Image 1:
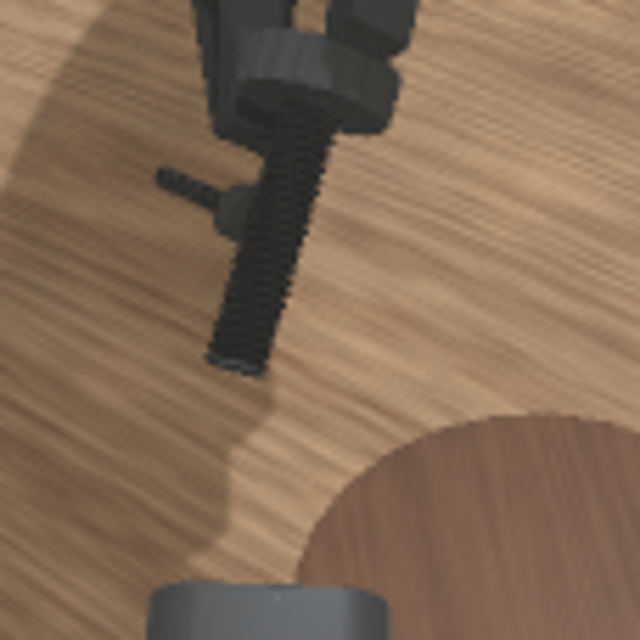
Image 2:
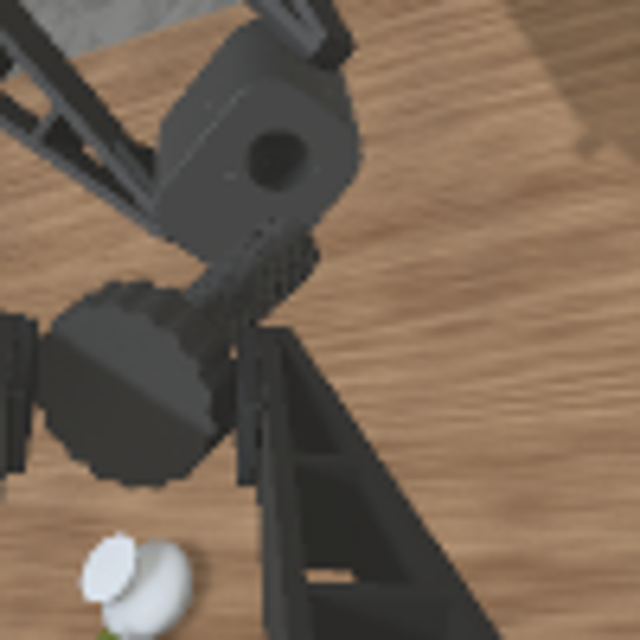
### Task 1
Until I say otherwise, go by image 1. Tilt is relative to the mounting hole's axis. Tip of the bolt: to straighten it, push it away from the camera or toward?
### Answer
Toward
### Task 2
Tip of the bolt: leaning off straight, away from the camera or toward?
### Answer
Away
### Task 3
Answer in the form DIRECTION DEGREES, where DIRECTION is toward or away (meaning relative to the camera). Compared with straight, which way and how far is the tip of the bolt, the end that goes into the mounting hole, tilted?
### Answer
away 22
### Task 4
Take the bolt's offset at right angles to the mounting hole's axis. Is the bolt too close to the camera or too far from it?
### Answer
Too close
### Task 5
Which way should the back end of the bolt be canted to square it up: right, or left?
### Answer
It should be canted left.
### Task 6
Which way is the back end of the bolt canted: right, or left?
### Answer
It's canted right.
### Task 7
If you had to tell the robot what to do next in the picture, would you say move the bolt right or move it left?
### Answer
I'd say move it right.
